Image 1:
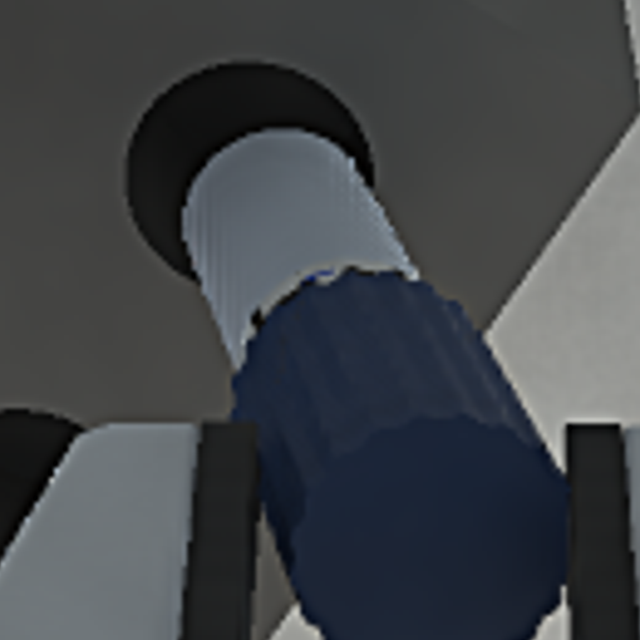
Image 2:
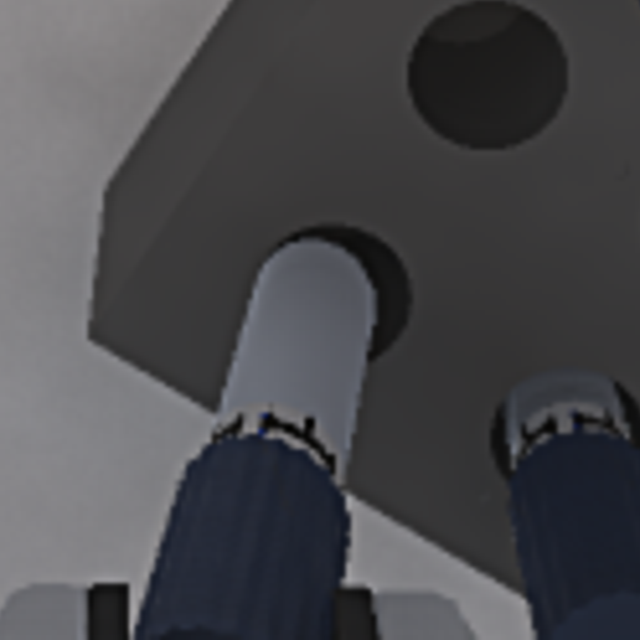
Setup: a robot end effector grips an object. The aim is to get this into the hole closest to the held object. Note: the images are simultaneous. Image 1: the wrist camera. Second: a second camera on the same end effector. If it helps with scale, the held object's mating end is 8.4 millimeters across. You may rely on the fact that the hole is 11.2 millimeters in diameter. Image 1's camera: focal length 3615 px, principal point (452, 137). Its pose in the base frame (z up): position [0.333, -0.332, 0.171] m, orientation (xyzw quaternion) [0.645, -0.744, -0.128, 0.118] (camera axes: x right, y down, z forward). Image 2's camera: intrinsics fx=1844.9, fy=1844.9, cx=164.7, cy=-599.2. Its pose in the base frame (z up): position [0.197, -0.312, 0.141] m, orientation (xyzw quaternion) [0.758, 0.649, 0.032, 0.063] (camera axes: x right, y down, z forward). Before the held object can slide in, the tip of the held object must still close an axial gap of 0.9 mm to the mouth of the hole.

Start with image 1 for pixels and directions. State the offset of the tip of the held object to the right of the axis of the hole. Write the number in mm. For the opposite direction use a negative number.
+1
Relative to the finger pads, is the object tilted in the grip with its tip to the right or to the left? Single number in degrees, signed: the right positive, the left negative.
-11
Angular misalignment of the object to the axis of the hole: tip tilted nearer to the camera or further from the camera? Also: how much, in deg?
3° further
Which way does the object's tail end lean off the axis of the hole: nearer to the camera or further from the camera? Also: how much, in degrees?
3° nearer
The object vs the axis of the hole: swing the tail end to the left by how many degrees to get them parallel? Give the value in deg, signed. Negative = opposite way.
+11
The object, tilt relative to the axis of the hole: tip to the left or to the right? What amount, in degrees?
11° left
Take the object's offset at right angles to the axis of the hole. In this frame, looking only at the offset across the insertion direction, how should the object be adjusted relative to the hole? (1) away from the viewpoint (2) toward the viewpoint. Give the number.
2
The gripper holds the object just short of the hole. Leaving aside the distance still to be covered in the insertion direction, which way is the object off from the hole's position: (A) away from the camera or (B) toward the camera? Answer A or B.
A
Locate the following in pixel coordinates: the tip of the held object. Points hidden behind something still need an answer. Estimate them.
(274, 211)
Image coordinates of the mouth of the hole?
(249, 179)
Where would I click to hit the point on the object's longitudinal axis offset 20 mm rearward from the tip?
(355, 382)
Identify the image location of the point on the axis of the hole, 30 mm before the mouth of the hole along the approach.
(214, 467)
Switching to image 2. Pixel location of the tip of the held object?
(317, 289)
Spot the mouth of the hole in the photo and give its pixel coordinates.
(333, 297)
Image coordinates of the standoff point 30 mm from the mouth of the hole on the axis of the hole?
(363, 635)
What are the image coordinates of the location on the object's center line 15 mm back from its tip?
(281, 437)
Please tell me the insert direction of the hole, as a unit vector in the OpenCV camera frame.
[0.03, -0.14, 0.99]
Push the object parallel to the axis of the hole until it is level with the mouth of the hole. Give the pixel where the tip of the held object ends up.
(316, 281)
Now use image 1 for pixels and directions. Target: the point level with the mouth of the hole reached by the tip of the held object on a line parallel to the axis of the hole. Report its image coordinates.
(275, 204)
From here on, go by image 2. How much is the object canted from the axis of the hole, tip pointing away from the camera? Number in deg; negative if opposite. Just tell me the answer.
0
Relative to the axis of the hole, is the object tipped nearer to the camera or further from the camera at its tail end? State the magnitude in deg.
0°
